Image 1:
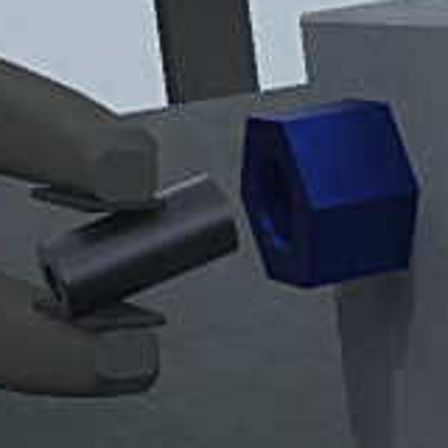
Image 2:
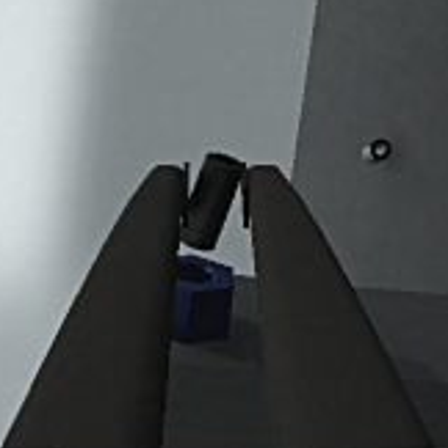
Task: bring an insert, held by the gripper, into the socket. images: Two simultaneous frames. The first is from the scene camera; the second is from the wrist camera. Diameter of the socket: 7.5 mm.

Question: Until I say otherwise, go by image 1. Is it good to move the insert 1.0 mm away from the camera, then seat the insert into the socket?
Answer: Not yet. Swing the insert's tail end 12 degrees up in the image and 4 degrees toward the camera, pivoting on its tip. Then make that move, and slide it straight in.
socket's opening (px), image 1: [274, 201]
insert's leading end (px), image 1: [219, 213]
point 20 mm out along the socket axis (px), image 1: [53, 243]
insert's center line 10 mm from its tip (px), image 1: [113, 258]
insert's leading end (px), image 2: [195, 241]
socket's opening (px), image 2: [192, 272]
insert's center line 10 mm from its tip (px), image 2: [214, 189]
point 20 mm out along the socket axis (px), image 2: [205, 162]
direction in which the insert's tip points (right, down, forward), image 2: [-0.32, 0.92, 0.22]
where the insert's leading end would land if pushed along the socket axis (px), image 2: [191, 270]
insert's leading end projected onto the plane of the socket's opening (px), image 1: [278, 202]
